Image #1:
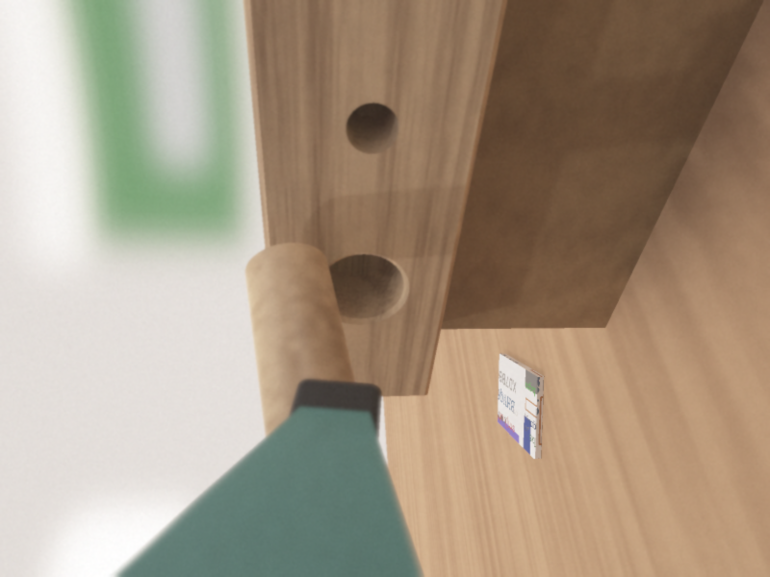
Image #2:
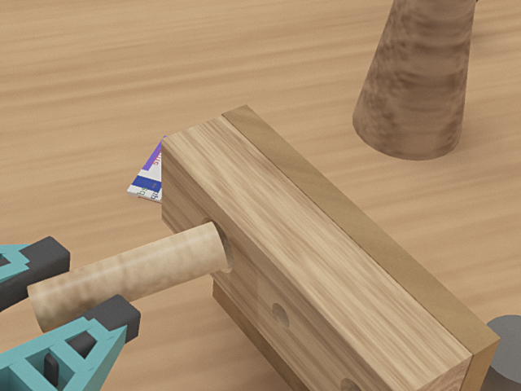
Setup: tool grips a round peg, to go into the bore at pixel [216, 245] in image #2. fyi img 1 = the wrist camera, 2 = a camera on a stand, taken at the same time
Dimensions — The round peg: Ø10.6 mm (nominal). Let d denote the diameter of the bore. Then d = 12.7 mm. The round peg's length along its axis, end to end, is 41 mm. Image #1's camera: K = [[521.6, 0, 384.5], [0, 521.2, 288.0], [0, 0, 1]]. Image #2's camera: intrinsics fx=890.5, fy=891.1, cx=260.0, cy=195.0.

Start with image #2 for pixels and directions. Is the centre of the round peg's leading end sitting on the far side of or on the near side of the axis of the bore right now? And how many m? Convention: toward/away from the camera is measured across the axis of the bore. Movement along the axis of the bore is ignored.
Near side, 0.0132 m
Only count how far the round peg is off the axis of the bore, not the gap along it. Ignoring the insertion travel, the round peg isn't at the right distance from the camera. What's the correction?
Move it farther from the camera.
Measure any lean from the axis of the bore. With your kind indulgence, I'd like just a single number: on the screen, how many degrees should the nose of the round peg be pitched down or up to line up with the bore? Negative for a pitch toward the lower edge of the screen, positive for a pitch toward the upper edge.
+5°
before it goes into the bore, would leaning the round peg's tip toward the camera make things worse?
yes
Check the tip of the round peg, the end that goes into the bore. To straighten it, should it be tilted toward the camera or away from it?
Away from it
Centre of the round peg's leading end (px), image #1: [286, 269]
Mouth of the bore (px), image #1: [362, 291]
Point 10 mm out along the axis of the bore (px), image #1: [366, 339]
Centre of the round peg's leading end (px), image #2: [219, 244]
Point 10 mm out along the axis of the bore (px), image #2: [180, 262]
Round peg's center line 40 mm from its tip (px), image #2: [41, 307]
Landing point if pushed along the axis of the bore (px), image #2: [238, 235]
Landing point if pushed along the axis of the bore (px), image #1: [289, 245]
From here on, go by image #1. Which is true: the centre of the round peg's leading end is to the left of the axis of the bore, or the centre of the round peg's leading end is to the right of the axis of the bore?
Left
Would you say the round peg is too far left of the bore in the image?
Yes
